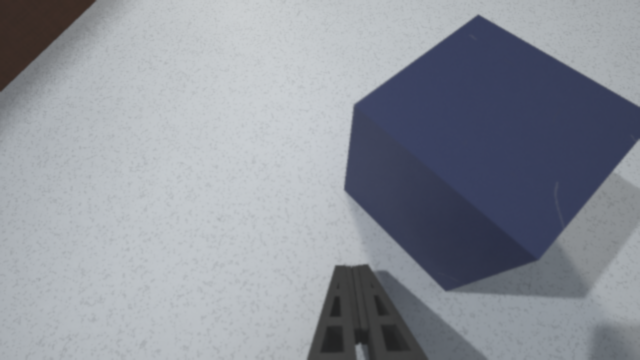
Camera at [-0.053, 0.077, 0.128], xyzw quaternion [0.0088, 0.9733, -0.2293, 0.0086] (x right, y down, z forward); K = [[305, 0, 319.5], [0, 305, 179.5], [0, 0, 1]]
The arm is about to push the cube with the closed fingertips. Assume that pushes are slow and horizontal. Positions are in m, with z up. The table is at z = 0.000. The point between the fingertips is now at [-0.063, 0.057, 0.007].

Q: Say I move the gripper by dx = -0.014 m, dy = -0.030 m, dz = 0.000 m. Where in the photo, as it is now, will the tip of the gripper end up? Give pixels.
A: [381, 199]

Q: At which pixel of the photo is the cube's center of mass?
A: [460, 162]

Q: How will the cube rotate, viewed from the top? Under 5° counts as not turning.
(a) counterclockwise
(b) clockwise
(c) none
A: b
